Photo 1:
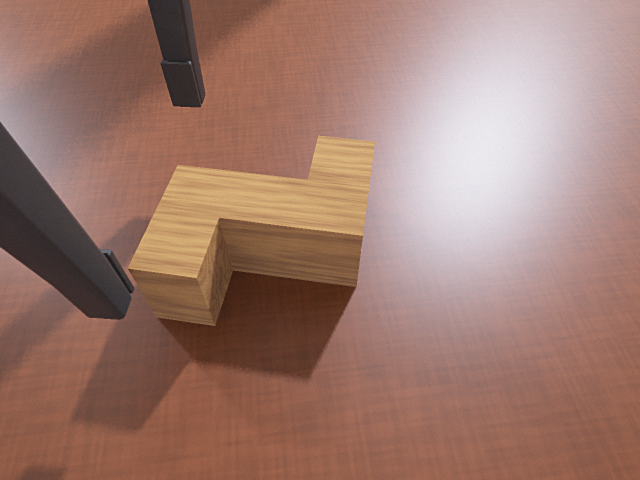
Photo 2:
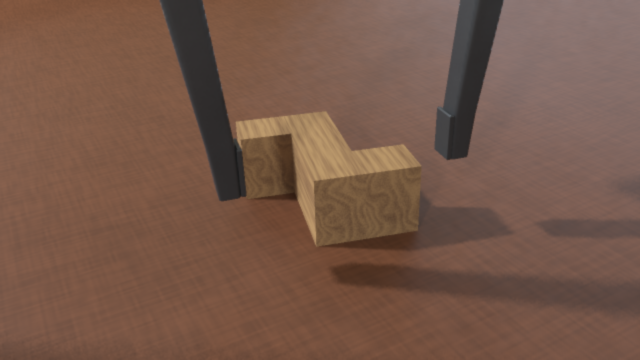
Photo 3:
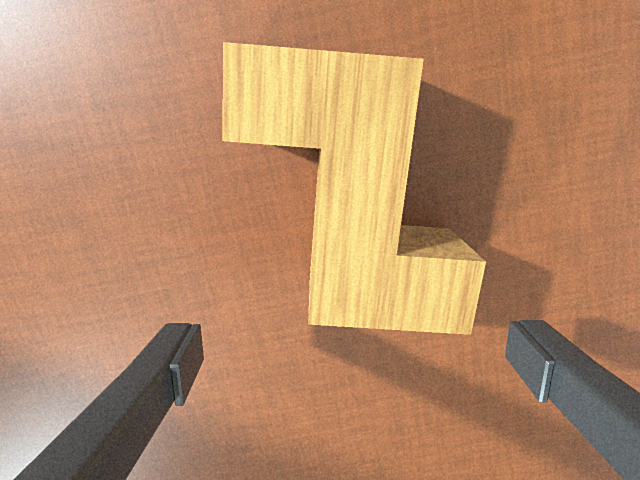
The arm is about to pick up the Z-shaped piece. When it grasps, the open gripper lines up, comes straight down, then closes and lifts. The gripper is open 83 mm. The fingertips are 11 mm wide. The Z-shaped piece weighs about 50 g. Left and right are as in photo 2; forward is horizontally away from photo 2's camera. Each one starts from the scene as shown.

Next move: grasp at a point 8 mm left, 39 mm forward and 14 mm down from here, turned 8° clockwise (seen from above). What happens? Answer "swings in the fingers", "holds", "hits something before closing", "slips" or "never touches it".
holds

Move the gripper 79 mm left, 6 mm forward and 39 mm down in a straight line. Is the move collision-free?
No

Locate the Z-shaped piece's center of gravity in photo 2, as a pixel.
(321, 173)

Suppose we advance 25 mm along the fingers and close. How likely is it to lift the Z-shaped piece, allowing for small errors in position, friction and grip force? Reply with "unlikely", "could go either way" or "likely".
unlikely

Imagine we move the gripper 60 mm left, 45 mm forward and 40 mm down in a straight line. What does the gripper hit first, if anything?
The Z-shaped piece

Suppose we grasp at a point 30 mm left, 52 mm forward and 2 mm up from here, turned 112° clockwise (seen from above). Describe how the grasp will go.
The fingers miss it, and close on air.
